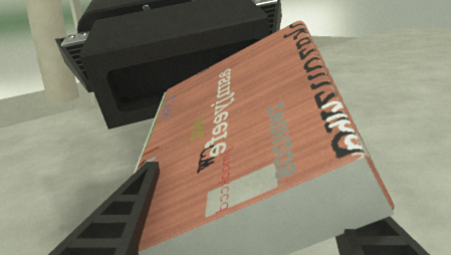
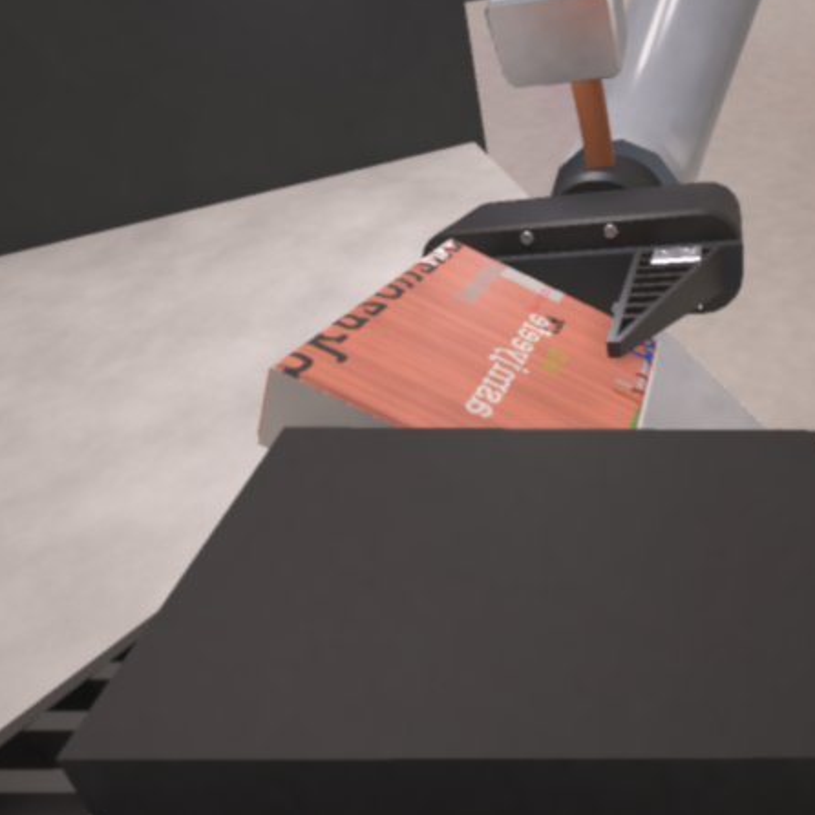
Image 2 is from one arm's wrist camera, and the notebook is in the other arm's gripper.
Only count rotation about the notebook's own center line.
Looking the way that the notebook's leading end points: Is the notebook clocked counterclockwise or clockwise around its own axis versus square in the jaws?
Counterclockwise

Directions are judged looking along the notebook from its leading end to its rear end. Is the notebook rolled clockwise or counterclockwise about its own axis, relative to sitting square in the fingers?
Clockwise

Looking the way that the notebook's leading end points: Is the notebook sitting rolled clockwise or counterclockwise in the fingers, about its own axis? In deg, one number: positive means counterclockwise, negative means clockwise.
30.3

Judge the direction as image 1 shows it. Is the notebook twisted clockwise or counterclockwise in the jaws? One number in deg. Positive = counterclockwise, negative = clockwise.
30.3
